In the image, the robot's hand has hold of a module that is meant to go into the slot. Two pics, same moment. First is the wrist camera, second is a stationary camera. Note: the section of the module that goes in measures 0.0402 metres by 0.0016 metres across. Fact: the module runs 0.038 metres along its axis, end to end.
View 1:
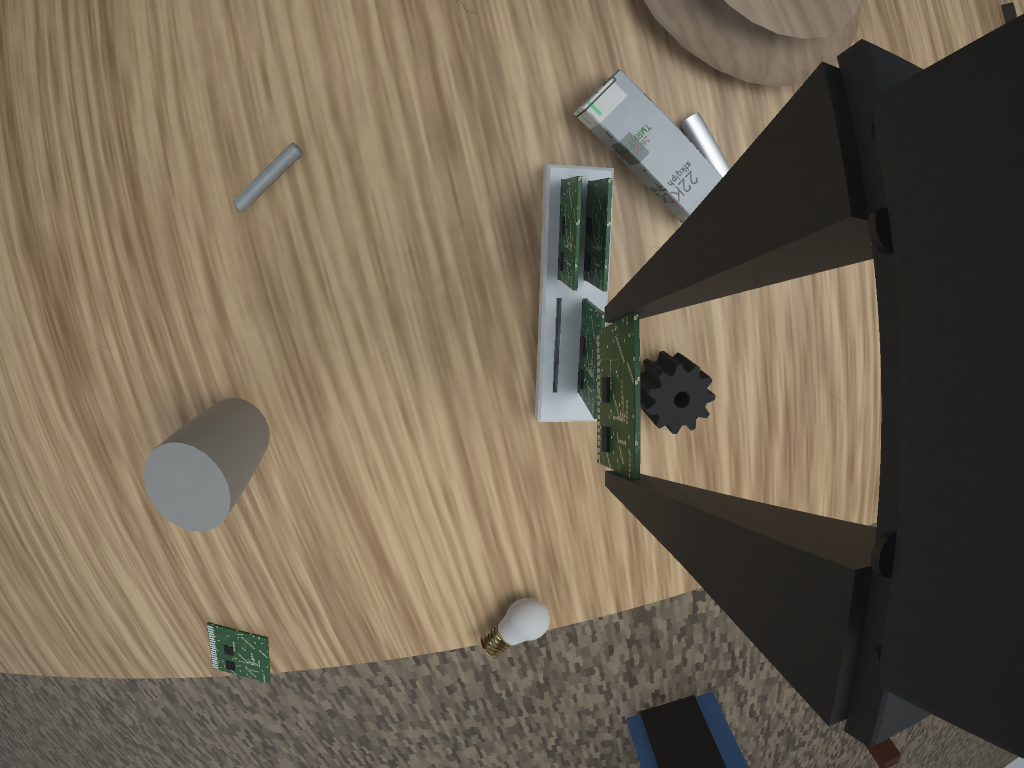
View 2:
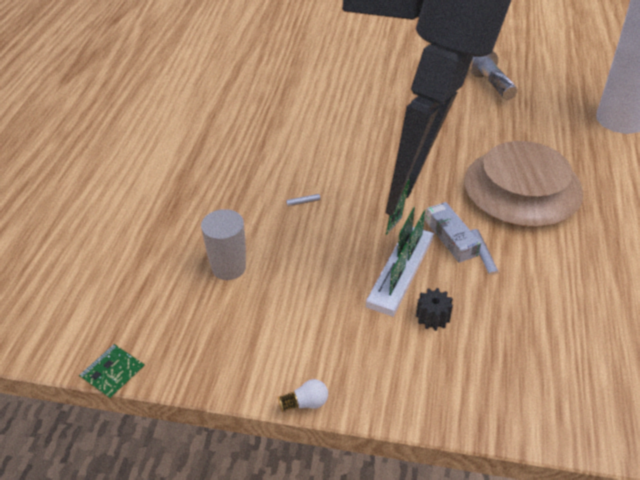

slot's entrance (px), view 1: [557, 346]
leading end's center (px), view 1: [599, 396]
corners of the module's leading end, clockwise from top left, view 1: [596, 331], [601, 331], [601, 461], [596, 461]
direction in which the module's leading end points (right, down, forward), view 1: [-0.09, 0.04, 1.00]
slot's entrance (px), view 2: [386, 276]
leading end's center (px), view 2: [393, 226]
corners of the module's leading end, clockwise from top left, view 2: [400, 217], [401, 218], [387, 235], [385, 234]
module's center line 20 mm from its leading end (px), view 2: [398, 205]
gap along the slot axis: 66 mm
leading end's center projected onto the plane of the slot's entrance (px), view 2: [389, 277]
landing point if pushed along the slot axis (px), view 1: [563, 345]
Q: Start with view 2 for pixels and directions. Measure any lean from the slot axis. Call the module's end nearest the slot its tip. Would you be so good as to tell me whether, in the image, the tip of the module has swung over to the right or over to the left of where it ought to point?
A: It has swung 6° over to the left.
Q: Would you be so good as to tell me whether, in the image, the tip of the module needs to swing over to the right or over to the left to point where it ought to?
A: It needs to swing 6° over to the right.
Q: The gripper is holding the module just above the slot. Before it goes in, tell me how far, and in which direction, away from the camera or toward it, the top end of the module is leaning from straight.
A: 18 degrees, away from the camera
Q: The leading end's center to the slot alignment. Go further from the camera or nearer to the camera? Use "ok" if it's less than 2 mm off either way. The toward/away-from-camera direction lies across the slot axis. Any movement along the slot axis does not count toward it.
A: ok
